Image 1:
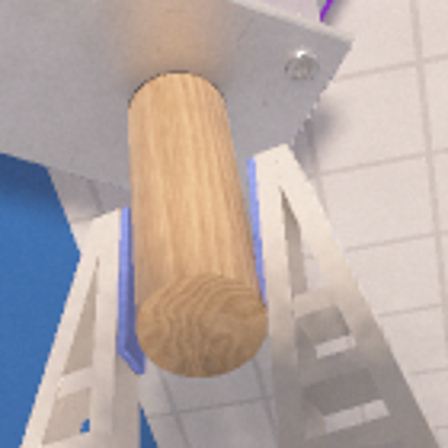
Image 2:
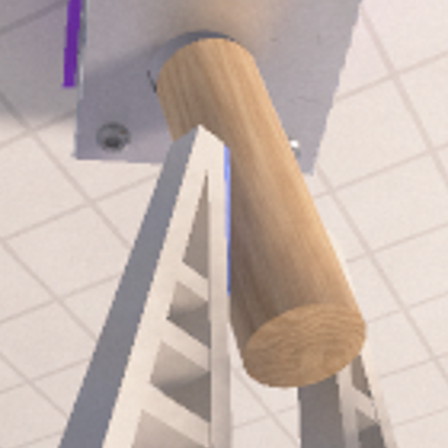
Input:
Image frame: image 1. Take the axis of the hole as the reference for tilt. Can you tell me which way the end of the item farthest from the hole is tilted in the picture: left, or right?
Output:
Right

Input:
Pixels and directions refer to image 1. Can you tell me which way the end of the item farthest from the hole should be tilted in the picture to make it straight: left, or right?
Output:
Left

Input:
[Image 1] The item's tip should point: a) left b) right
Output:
b

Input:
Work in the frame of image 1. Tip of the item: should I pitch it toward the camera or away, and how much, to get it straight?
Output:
Toward, 9.2°

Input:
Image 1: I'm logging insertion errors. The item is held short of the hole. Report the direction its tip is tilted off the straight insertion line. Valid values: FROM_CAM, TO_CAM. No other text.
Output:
FROM_CAM

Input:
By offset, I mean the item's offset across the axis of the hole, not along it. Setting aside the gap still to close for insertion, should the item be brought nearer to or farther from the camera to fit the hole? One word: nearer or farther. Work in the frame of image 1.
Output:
farther

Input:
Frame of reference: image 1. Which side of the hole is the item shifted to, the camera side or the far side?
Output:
The camera side, 0.8 mm.
